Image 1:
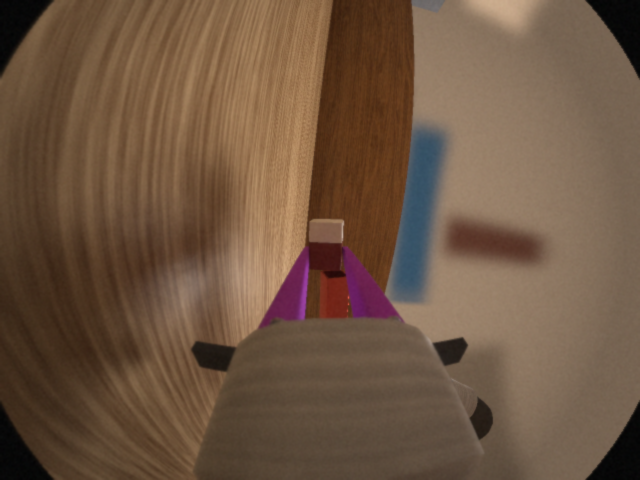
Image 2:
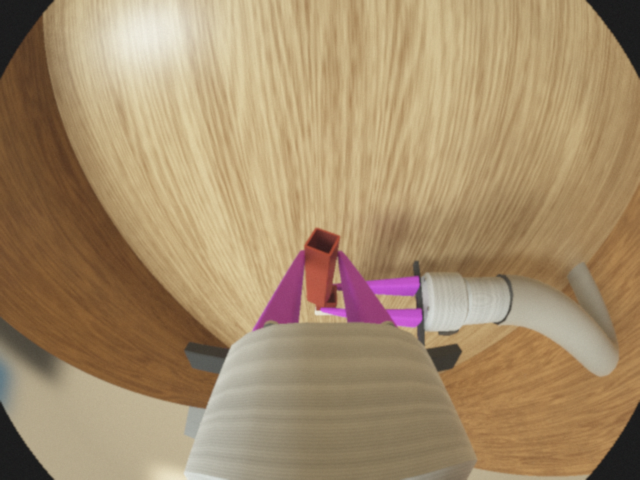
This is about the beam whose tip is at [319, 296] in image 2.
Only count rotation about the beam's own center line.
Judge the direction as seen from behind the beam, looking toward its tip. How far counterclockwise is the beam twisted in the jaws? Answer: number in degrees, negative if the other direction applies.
-24
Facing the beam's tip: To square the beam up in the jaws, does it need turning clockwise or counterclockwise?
clockwise
